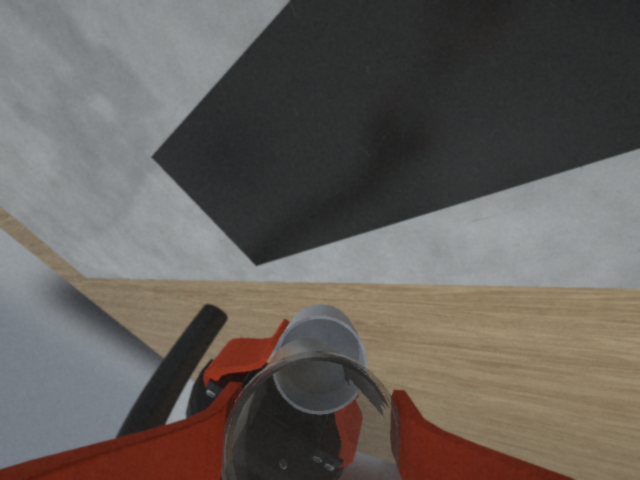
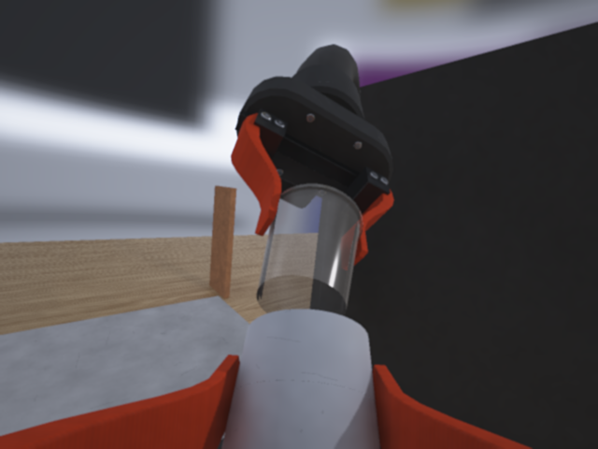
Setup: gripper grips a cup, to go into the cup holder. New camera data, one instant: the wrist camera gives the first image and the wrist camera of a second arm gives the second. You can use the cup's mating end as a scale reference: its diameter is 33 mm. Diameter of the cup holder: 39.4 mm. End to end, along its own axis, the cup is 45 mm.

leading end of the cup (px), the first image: [306, 380]
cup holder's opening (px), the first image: [319, 364]
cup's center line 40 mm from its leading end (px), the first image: [313, 435]
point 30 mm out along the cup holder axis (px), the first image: [318, 393]
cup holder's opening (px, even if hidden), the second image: [307, 338]
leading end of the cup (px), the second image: [300, 304]
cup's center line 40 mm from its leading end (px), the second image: [313, 231]
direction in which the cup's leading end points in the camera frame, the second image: [-0.15, 0.66, -0.74]
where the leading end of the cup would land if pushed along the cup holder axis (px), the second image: [298, 331]
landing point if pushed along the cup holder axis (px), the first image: [307, 371]
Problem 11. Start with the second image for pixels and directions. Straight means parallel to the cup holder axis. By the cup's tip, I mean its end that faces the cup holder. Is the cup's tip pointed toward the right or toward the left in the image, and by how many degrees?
Toward the left, 5.1°
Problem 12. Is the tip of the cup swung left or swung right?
It's swung left.
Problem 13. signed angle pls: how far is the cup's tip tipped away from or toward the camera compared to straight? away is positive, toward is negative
-3.2°
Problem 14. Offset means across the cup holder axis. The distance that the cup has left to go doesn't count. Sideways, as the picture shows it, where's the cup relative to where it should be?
Too far left
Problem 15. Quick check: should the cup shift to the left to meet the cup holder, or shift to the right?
It should shift to the right.
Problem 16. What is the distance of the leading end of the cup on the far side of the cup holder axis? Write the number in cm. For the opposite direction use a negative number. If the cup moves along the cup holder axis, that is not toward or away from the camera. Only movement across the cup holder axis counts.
-0.51
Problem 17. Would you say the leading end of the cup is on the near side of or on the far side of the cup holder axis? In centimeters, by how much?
near side, 0.51 cm
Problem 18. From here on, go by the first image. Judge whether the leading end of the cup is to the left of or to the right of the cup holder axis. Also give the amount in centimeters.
left, 0.50 cm
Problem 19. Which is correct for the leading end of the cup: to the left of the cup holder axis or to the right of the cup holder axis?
left
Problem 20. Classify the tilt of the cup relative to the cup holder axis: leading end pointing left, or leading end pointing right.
left
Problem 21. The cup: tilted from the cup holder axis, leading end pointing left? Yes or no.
yes
